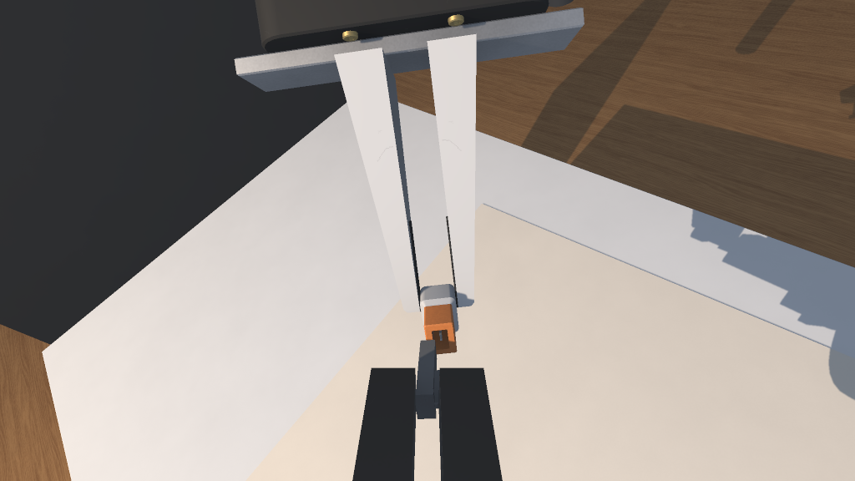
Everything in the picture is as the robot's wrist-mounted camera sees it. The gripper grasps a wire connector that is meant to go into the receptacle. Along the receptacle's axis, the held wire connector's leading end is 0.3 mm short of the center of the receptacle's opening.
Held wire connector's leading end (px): [428, 349]
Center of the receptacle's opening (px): [440, 339]
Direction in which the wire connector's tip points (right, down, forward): [0.04, -0.42, 0.91]
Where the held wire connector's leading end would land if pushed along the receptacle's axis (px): [428, 348]
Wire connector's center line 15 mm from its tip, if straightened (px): [428, 381]
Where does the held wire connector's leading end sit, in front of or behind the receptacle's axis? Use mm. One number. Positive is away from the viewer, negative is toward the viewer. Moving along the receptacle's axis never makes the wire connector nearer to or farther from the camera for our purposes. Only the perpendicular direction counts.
4
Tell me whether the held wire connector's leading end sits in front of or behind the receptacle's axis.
Behind
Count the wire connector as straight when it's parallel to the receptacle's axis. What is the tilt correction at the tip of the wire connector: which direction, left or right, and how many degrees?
Left, 2°
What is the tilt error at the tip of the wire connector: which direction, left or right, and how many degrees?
Right, 2°
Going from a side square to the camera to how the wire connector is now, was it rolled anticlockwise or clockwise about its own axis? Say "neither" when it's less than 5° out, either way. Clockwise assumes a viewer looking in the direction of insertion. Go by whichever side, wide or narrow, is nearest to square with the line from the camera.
Anticlockwise
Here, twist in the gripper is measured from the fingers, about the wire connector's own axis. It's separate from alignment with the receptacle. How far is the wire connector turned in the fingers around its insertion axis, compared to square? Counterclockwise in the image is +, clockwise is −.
5°
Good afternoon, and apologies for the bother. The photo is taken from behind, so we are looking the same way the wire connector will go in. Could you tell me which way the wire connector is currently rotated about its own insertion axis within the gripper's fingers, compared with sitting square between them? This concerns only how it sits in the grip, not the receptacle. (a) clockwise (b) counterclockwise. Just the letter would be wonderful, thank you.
b
